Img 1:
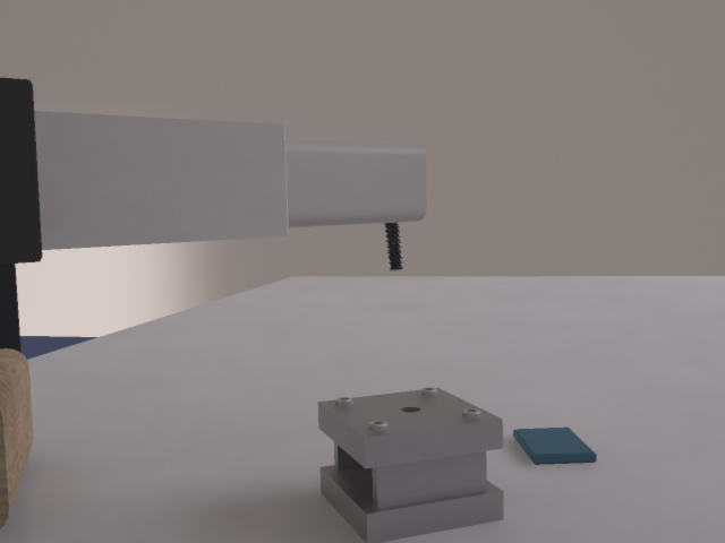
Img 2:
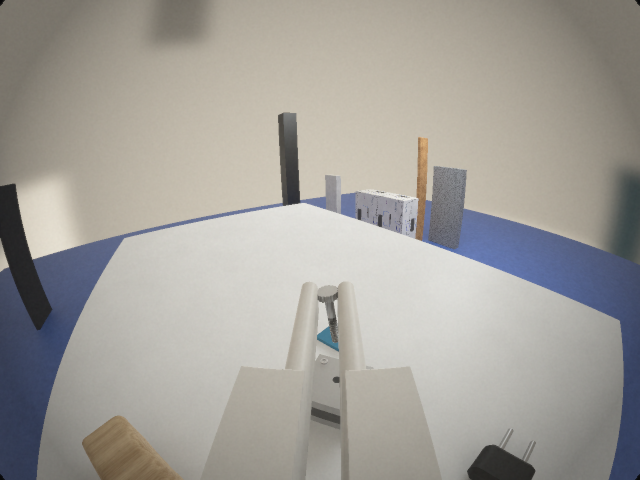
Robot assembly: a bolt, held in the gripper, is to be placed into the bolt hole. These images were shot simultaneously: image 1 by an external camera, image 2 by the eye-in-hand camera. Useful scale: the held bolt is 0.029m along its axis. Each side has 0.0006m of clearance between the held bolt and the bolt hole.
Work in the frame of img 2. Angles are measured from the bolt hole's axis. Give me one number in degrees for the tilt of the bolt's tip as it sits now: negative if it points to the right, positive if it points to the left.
-8°
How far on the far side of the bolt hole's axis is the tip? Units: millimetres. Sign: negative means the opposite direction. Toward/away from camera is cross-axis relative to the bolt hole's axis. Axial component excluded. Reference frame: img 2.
-3
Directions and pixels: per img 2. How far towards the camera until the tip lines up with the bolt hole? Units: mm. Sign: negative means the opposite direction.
-3
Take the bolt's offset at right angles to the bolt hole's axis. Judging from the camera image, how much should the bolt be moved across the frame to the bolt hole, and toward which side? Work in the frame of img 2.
1 mm toward the right
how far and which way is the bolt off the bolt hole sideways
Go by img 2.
1 mm left
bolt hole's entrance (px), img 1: (410, 409)
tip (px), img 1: (396, 270)
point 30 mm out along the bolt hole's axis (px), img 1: (408, 293)
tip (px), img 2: (336, 340)
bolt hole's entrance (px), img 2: (336, 379)
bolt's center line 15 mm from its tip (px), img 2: (331, 316)
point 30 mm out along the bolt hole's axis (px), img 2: (337, 344)
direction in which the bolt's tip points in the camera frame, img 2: [0.16, 0.93, 0.32]
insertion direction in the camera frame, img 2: [0.03, 0.94, 0.34]
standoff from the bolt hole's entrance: 36 mm
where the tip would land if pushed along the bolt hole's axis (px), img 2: (335, 383)
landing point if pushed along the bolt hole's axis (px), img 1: (399, 411)
